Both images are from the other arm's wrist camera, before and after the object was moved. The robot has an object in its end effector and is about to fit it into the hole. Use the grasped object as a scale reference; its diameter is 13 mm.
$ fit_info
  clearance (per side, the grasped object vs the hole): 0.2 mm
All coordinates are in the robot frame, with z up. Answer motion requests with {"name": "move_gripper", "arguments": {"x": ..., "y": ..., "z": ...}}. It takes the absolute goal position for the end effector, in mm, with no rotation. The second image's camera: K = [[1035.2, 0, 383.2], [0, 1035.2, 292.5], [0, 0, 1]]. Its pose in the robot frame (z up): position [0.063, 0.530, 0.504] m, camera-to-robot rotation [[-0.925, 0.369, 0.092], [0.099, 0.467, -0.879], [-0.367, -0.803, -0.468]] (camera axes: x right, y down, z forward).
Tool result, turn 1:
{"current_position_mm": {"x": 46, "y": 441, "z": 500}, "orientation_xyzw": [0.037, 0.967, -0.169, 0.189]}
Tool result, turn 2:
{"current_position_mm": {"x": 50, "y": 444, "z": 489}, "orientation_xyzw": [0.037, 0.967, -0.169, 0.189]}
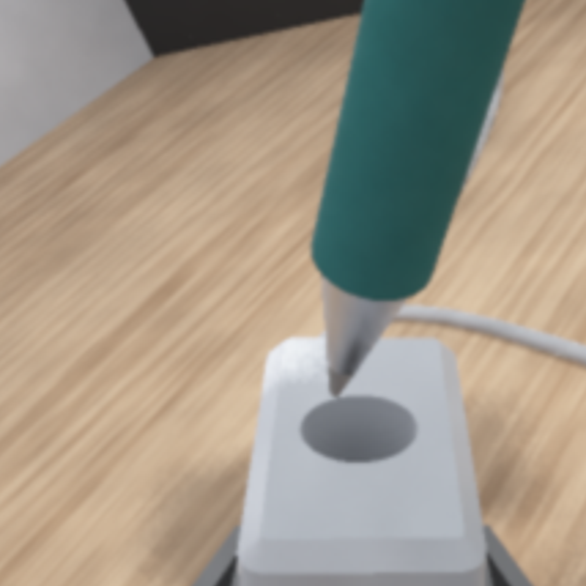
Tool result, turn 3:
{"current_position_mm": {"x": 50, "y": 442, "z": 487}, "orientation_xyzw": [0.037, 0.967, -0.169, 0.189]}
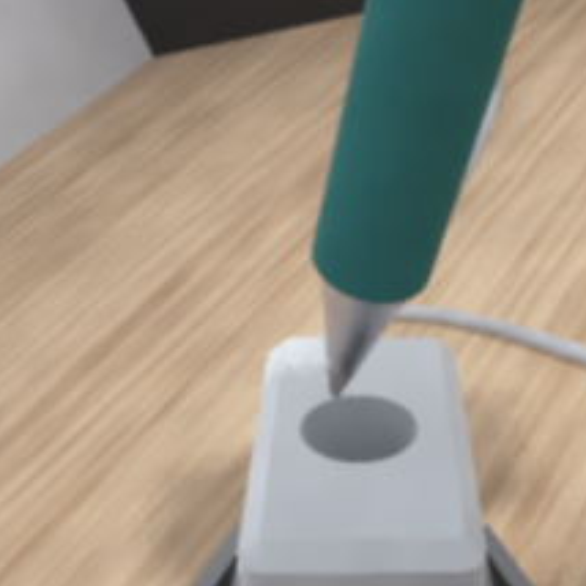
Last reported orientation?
[0.037, 0.967, -0.169, 0.189]

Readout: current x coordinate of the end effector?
50 mm
